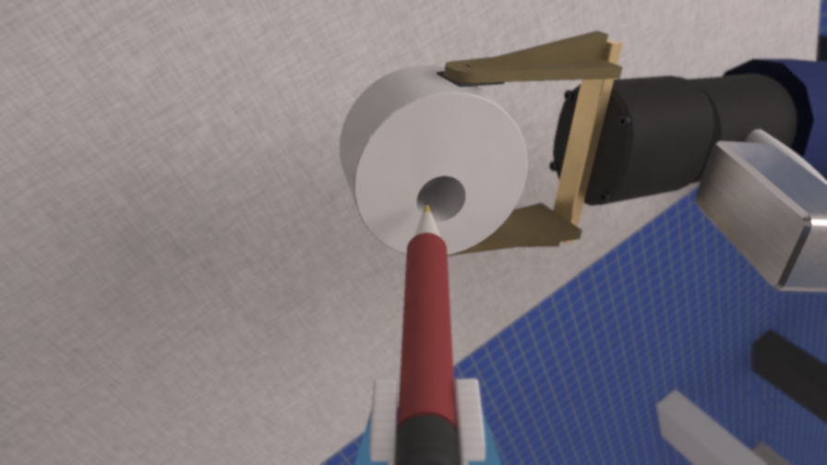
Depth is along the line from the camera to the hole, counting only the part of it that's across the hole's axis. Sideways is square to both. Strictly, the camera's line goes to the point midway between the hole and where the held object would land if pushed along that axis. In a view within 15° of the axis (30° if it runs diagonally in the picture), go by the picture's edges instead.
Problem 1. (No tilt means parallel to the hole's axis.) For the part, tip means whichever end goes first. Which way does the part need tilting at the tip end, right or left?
Left
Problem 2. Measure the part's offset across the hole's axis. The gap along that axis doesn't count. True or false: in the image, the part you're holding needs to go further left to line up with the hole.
False
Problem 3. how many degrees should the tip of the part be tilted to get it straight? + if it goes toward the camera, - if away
+8°
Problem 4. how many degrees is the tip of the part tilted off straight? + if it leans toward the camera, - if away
-8°
